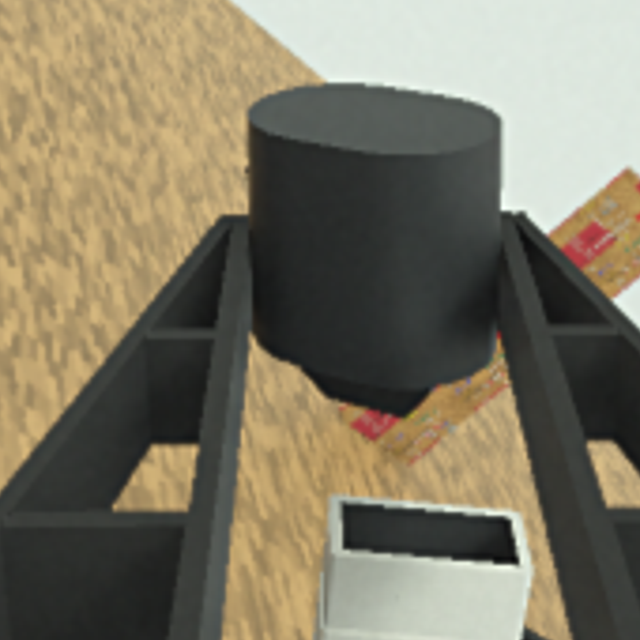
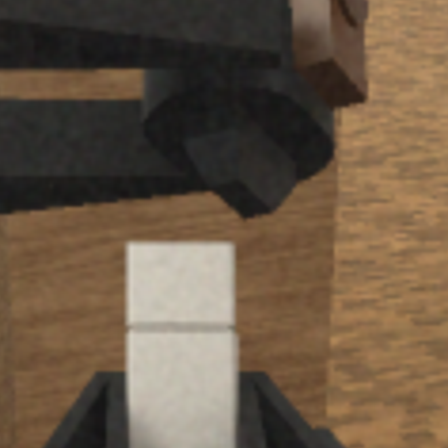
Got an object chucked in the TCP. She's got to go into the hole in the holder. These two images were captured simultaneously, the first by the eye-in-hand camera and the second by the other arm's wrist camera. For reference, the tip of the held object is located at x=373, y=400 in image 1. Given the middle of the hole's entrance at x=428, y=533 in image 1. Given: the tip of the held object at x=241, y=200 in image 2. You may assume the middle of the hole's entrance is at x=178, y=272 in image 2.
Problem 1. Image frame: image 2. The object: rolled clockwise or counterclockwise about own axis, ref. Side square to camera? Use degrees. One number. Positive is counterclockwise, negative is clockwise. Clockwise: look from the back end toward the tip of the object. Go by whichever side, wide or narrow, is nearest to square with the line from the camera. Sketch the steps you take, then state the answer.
Across its tip, its midline runs from x=226, y=203 to x=257, y=196
Square to the camera, that would run from x=224, y=200 to x=258, y=199
So it's rolled about 25° clockwise
=> -25
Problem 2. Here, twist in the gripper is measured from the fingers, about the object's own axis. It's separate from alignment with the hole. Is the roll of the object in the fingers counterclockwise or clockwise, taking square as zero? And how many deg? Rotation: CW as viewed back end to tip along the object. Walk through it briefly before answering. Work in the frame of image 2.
Across its tip, its midline runs from x=226, y=203 to x=257, y=196
Square in the fingers, that would run from x=224, y=200 to x=258, y=200
So it's rolled about 29° clockwise
=> Clockwise, 29 degrees
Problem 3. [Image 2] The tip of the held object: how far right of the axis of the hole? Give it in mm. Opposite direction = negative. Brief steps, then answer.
Tip at x=241, y=200, hole at x=178, y=272
Gap along the axis ≈ 11.4 mm
Pushed straight in, it lands at x=243, y=289
Its miss has a component of 65.1 px right
Scale that way ≈ 8.43 px/mm
Offset = 65.1 / 8.43 = 7.7 mm
=> 7.7
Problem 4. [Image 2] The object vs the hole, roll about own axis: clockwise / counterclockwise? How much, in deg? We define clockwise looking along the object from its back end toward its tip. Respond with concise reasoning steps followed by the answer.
Across its tip, its midline runs from x=226, y=203 to x=257, y=196
Matched to the hole, that would run from x=224, y=200 to x=258, y=200
So it's rolled about 29° clockwise
=> Clockwise, 29 degrees
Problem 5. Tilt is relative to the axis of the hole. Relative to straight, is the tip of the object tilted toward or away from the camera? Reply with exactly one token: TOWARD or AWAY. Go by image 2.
TOWARD
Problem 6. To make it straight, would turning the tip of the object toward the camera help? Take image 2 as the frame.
No
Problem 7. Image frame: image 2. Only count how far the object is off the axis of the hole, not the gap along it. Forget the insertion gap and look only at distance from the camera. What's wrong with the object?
Too far from the camera.
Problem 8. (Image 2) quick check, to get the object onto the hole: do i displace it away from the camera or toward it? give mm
toward the camera, 7.8 mm
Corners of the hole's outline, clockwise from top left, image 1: x=341, y=501, x=510, y=517, x=520, y=566, x=342, y=549
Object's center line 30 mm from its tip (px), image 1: x=373, y=154
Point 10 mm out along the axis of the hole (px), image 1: x=440, y=455
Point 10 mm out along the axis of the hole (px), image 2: x=177, y=190
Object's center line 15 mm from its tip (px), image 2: x=238, y=93
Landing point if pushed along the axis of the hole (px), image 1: x=361, y=486
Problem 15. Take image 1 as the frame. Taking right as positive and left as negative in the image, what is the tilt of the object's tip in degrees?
7°
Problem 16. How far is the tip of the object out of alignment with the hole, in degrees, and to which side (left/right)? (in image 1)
7 degrees, right
